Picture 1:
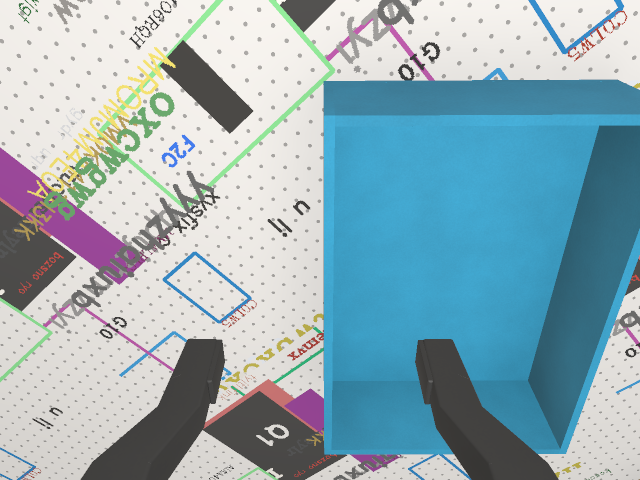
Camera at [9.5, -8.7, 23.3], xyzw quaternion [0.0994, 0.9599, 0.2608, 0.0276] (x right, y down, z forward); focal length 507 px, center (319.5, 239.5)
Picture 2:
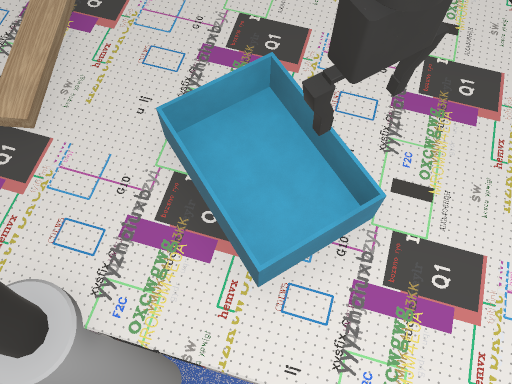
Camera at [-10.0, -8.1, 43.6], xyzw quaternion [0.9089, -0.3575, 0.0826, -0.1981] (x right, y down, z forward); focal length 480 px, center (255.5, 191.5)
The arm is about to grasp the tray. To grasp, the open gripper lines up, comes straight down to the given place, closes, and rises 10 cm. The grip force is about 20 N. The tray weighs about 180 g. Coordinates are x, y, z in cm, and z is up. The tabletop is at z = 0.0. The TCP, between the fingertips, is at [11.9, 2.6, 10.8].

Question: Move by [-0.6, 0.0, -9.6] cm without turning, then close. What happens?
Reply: It's held firmly, and lifts cleanly.

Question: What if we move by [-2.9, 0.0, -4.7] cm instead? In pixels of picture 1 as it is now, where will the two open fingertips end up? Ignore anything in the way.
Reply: [312, 258] and [469, 258]

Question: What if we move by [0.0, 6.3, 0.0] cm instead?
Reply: [272, 469] and [434, 469]

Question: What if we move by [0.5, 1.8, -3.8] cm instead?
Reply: [240, 320] and [394, 320]

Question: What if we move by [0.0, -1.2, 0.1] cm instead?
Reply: [212, 324] and [413, 325]
